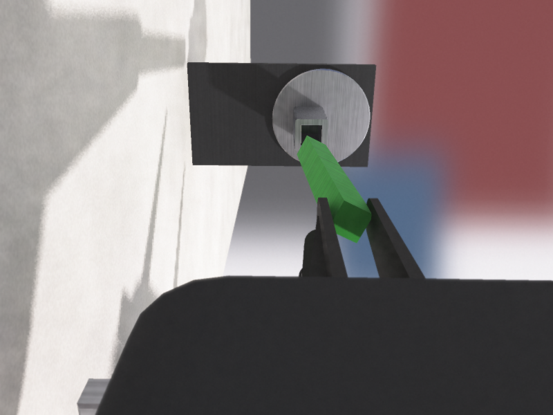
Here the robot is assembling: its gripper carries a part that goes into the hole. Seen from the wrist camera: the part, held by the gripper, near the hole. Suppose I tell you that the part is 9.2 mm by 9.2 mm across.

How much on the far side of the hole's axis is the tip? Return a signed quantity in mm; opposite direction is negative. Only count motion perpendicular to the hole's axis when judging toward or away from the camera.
1.4
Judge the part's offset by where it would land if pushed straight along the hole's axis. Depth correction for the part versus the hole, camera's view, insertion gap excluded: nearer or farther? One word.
nearer
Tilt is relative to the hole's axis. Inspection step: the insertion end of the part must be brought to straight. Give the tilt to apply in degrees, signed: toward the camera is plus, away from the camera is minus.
3°
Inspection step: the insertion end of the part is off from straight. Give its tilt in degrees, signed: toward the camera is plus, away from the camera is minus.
-3°
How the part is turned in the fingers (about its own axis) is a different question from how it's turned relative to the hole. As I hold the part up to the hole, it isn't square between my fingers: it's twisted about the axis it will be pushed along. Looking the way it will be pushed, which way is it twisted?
Clockwise
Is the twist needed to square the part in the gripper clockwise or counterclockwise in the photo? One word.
counterclockwise
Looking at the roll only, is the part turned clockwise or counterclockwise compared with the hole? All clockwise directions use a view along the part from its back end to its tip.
clockwise
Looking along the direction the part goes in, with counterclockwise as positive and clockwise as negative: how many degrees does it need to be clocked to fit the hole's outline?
27°
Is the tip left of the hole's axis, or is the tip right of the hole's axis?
left
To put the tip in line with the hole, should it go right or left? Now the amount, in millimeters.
1.5 mm right
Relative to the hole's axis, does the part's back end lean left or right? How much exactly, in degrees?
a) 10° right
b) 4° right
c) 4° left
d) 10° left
b
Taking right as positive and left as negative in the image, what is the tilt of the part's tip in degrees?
-4°
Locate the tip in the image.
(311, 149)
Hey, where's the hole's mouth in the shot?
(311, 135)
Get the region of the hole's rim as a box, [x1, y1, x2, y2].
[300, 125, 322, 145]
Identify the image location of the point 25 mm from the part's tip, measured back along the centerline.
(319, 163)
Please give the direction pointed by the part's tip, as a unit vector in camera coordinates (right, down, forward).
[-0.06, -0.33, 0.94]
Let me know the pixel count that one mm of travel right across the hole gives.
2.2
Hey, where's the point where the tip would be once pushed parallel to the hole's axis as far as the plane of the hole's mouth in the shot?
(308, 139)
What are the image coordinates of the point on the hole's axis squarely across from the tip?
(313, 145)
